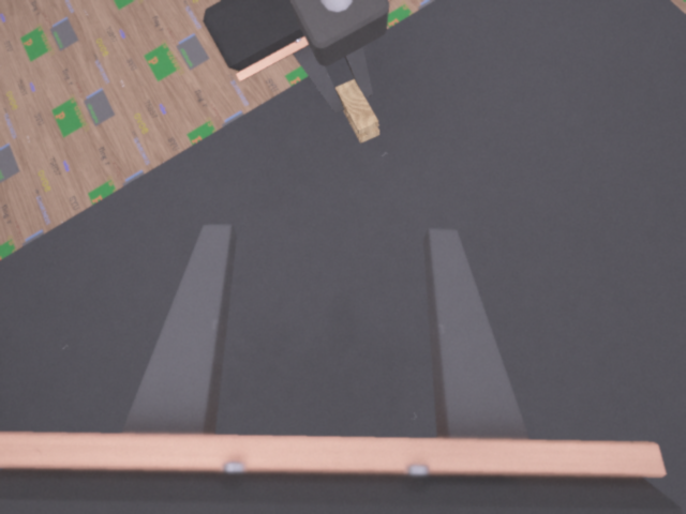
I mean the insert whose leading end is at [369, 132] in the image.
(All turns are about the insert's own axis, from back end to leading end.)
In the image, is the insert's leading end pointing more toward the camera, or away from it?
Toward
